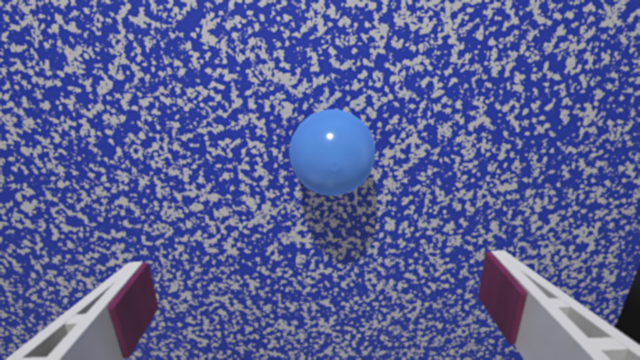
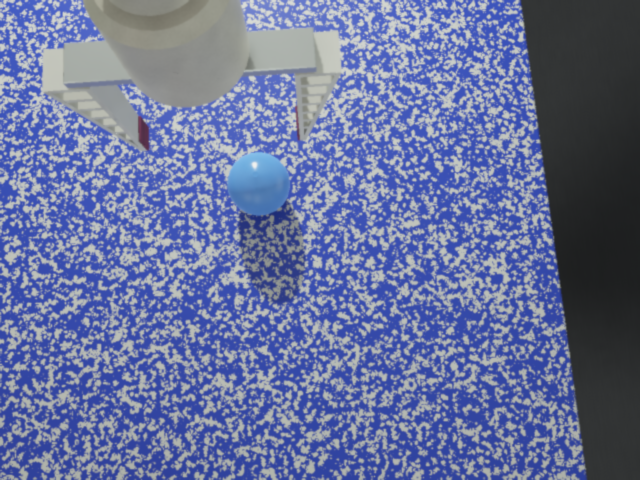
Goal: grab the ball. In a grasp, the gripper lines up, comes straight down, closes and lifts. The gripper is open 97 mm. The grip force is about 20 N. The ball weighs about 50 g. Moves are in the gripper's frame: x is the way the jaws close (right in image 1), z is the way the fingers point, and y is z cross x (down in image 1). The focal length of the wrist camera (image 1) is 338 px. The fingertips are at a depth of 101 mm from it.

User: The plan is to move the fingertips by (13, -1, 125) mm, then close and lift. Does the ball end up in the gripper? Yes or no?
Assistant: Yes

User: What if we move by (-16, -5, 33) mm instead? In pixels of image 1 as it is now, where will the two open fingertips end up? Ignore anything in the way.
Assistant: (148, 219) and (402, 212)

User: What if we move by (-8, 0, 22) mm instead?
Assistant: (159, 245) and (429, 236)
